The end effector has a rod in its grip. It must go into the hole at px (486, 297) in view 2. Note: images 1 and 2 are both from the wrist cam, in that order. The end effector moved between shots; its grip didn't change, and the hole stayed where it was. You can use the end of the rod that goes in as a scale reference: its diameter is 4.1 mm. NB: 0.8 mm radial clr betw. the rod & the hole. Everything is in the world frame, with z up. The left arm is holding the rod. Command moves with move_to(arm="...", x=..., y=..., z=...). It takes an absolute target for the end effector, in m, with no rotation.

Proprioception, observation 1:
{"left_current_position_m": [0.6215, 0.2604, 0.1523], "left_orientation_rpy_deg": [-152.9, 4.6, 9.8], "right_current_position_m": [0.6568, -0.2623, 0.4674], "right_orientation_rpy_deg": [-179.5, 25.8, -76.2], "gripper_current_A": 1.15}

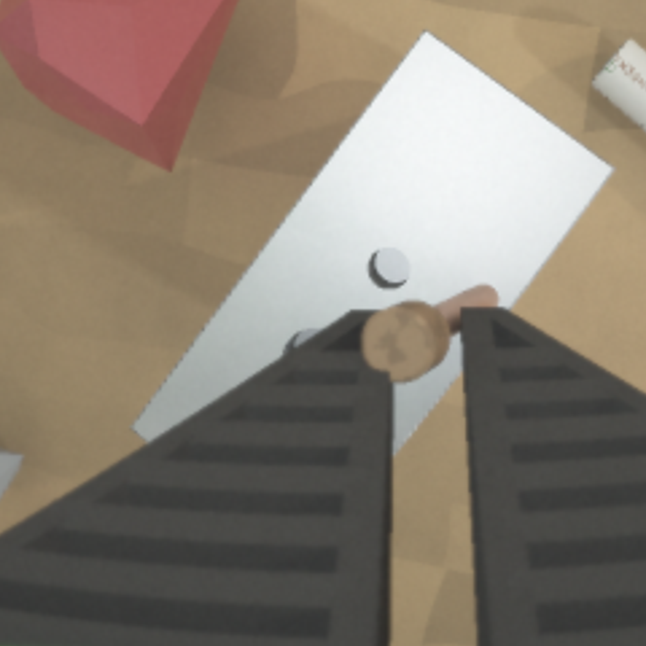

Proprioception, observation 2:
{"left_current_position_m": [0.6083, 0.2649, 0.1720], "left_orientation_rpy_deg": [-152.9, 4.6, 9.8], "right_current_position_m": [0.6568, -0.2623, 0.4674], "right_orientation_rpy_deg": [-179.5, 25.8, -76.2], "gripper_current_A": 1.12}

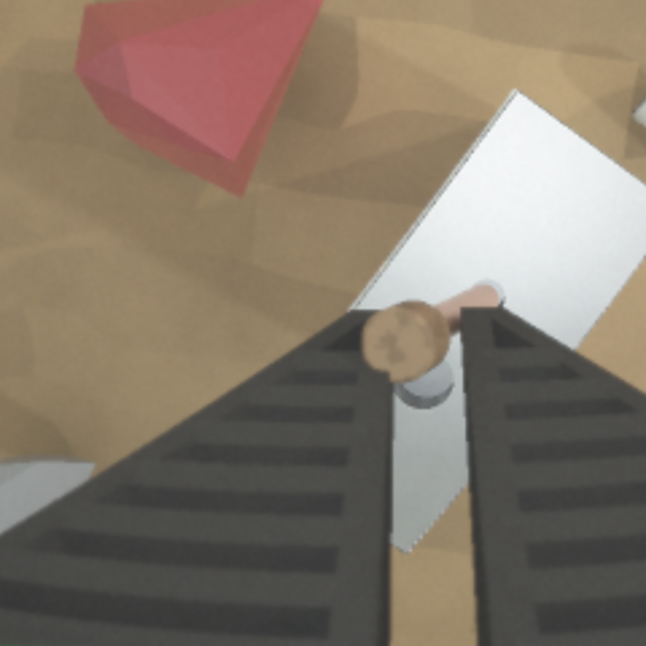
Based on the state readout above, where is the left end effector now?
[0.6083, 0.2649, 0.1720]
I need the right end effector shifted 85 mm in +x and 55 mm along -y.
move_to(arm="right", x=0.7418, y=-0.3173, z=0.4674)
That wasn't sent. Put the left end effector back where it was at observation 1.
move_to(arm="left", x=0.6215, y=0.2604, z=0.1523)
